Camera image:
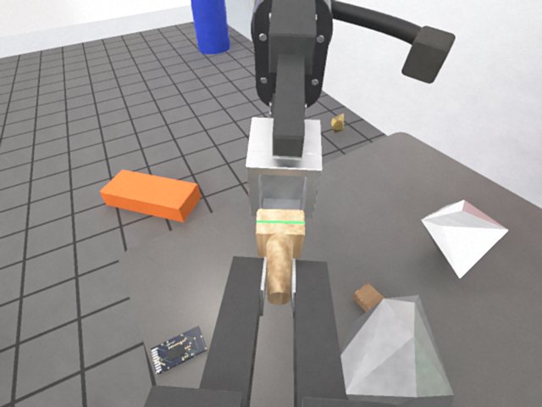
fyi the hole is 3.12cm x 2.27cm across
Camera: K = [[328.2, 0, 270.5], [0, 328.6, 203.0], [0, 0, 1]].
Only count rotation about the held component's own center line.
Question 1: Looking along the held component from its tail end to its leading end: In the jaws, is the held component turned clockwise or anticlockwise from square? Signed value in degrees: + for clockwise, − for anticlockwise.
0
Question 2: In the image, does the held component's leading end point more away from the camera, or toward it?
Away
